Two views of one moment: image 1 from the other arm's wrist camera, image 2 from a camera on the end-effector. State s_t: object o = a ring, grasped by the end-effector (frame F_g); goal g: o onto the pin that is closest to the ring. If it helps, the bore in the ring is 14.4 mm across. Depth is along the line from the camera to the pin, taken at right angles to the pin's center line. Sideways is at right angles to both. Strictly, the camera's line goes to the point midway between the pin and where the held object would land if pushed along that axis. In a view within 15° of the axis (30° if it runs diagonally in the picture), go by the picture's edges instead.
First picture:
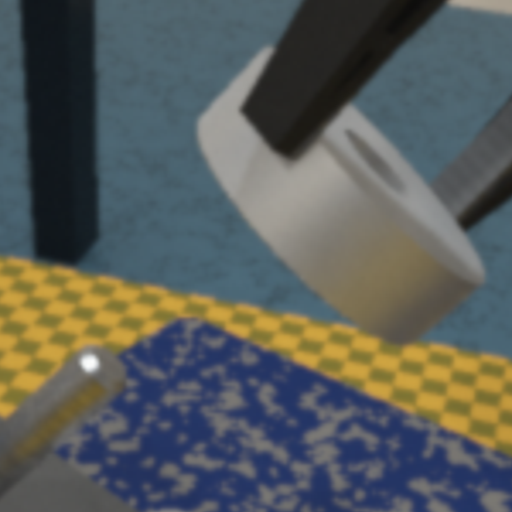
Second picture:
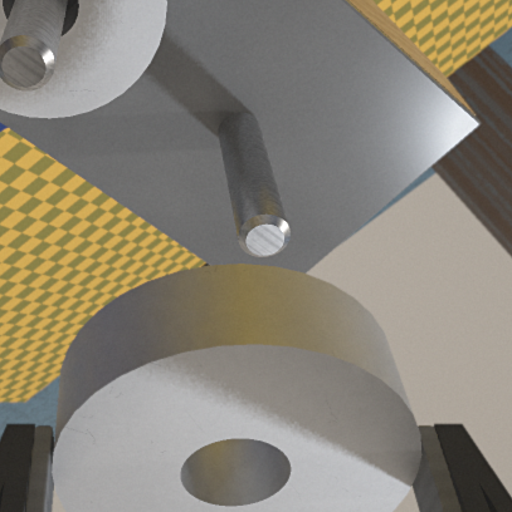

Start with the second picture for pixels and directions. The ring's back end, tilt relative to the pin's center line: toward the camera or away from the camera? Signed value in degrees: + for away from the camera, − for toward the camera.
3.5
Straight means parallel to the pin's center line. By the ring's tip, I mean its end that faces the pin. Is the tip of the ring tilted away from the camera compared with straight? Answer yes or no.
no
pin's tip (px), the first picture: [109, 363]
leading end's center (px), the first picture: [311, 230]
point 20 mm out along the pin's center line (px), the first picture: [196, 286]
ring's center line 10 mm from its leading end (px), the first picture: [357, 185]
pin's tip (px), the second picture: [265, 240]
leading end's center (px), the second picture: [224, 388]
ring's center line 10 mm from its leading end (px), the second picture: [232, 445]
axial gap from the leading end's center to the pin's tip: 37 mm
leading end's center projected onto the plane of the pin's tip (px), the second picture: [205, 241]
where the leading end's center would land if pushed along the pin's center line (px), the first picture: [151, 368]
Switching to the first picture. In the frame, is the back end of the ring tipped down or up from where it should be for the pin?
up
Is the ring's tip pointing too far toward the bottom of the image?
Yes
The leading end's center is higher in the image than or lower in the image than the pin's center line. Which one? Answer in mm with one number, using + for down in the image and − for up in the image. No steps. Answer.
5
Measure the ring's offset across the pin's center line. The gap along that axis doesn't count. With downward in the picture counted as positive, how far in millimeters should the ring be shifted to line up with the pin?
-5 mm
